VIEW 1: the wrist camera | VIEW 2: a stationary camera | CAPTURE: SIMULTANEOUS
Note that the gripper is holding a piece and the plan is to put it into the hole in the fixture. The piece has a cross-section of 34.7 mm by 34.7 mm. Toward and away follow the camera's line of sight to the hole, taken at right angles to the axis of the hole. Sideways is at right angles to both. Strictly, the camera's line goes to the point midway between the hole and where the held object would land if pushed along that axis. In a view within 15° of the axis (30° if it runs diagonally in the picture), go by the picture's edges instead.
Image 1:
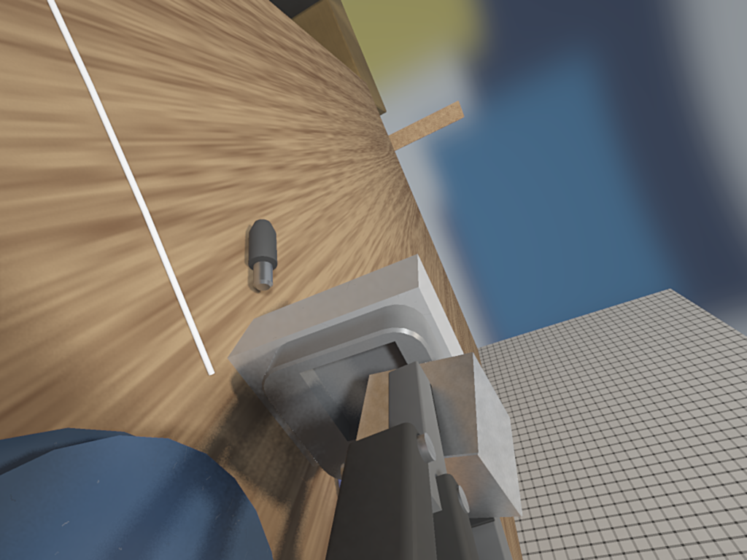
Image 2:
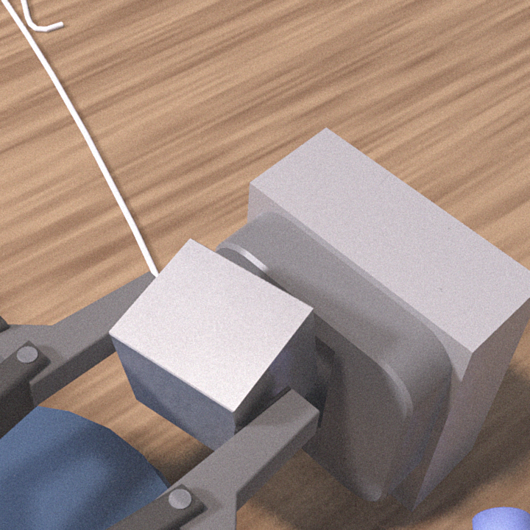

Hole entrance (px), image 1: (369, 395)
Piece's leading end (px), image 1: (440, 395)
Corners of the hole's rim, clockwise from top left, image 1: (299, 373), (395, 341), (437, 417), (347, 441)
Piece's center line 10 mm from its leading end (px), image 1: (439, 423)
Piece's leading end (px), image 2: (256, 309)
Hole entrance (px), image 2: (274, 347)
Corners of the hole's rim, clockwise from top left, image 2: (225, 262), (335, 351), (320, 428), (222, 344)
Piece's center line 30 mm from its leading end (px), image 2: (180, 404)
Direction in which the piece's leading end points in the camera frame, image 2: [0.58, -0.71, 0.40]
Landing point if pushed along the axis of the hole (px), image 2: (282, 288)
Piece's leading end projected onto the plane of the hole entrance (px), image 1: (438, 376)
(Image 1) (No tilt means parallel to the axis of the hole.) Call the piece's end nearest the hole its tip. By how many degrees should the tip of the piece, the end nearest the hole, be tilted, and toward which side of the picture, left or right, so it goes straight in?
4° to the left
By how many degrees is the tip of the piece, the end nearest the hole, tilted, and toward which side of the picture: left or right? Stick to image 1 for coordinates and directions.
4° to the right
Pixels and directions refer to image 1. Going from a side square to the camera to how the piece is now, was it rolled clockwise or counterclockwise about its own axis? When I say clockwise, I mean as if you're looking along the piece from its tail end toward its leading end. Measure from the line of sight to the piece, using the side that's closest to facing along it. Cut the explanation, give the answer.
Counterclockwise
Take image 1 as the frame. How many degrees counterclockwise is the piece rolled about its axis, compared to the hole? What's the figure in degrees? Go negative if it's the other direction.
2
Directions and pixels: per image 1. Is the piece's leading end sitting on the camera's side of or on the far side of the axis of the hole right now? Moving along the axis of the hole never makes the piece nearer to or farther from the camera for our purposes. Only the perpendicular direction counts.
Camera's side
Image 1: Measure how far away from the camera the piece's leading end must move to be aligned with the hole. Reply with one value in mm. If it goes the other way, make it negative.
10.8
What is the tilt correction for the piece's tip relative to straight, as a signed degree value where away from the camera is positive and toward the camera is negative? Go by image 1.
+12°
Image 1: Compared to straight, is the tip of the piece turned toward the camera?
Yes
